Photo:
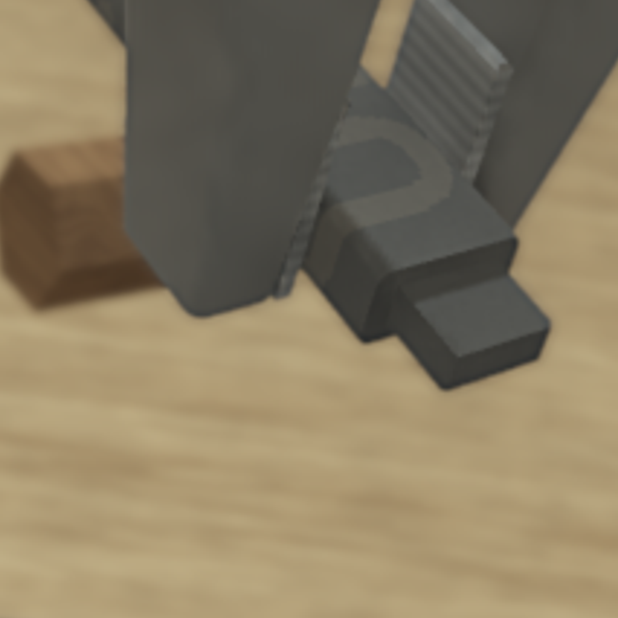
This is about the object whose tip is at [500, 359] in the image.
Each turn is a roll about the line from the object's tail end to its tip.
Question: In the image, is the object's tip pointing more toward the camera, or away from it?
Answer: toward
